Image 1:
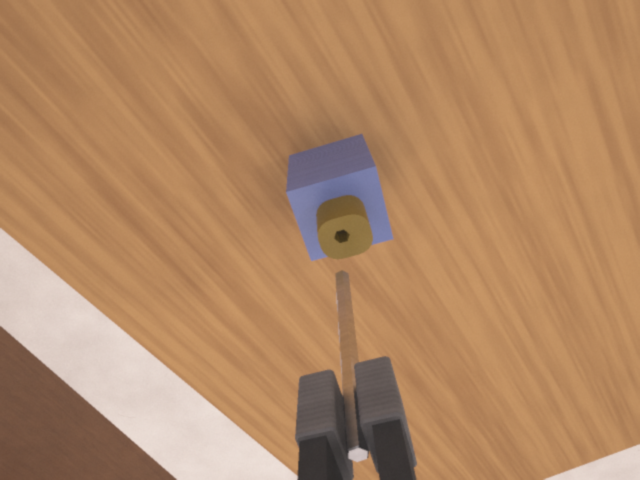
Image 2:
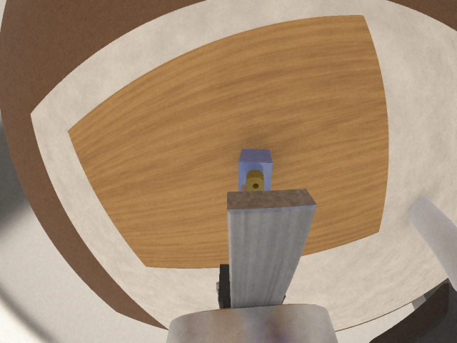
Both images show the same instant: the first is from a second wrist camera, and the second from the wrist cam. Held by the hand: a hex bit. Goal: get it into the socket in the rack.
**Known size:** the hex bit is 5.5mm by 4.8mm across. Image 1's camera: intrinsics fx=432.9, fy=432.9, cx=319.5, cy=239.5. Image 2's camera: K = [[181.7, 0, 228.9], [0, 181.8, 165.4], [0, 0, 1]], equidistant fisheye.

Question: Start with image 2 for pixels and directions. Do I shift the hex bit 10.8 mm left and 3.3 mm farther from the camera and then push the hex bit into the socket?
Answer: No. That move goes the wrong way. Swing the hex bit's tail end 2 degrees left, pivoting on its tip. Roll it 12 degrees clockwise, as seen from its tail end. Move the hex bit 10.8 mm right and 3.3 mm farther from the camera. Then push it straight in.
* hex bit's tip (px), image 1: (341, 275)
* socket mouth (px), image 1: (341, 236)
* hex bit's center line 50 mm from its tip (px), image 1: (351, 377)
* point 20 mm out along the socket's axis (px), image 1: (346, 265)
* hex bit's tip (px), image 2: (243, 187)
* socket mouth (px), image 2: (255, 186)
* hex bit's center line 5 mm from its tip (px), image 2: (243, 189)
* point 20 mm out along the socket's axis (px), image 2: (255, 197)
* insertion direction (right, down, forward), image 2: [0.13, -0.38, 0.91]
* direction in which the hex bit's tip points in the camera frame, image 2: [0.09, -0.36, 0.93]
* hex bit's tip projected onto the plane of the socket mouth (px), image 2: (244, 182)
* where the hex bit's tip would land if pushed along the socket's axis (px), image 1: (339, 261)
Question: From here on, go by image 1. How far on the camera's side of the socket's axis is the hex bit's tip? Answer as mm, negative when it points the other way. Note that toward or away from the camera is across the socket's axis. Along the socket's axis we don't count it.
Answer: -11.1
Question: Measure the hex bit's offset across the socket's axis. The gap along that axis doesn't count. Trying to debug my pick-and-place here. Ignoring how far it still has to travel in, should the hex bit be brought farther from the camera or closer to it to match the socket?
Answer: Closer
